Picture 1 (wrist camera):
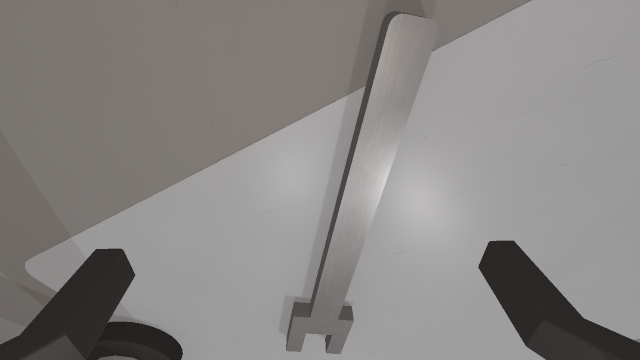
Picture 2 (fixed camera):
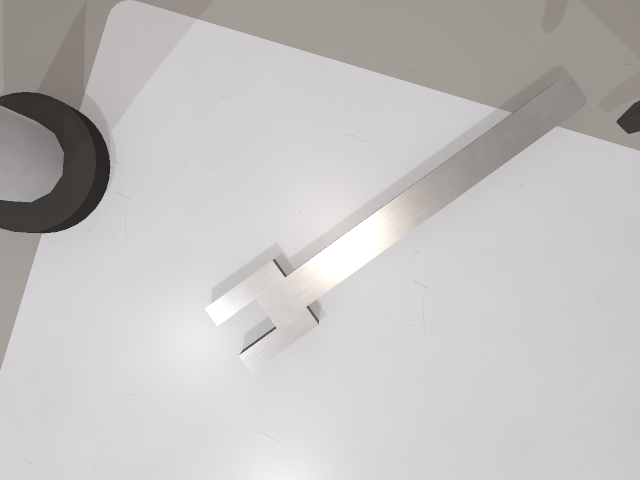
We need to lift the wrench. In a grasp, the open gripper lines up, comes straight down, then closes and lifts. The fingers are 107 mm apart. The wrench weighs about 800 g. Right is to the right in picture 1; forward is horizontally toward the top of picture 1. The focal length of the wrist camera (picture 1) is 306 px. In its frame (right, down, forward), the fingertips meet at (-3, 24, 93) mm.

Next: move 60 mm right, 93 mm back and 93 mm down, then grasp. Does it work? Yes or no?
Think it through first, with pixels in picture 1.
Open fingertips: (319, 249) and (464, 246)
Their height above the table: 6 mm
Way in: clear.
The fingers overlap it by 8 mm from their tips.
Width at the pads: 23 mm
Once gripped, the pads press on it head-on.
Weight: about 800 g
Center of mass: (342, 250), 1 mm horizontally from the middle of where it's gripped
The pads can hold that.
Answer: Yes

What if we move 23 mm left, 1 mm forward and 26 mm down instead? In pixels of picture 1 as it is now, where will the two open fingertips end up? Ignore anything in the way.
(97, 206) and (389, 202)

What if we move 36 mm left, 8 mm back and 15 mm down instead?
(53, 246) and (358, 240)

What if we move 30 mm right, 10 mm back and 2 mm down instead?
(238, 275) and (558, 267)

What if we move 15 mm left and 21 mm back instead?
(105, 307) and (423, 298)
